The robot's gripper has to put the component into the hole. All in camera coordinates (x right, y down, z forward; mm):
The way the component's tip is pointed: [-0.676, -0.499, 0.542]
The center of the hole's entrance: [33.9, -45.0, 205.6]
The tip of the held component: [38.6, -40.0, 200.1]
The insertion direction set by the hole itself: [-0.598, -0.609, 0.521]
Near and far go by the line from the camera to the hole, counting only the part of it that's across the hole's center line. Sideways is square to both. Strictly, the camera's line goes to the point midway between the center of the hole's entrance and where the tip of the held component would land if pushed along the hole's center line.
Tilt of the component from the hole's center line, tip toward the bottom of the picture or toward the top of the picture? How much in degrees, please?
Down, 8°
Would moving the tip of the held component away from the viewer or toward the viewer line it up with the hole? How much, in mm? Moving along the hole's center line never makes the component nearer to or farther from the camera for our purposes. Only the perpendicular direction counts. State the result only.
Away, 1.1 mm
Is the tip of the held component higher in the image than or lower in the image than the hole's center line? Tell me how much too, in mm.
Higher, 0.2 mm
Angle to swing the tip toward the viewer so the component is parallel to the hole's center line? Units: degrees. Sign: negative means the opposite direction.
-1
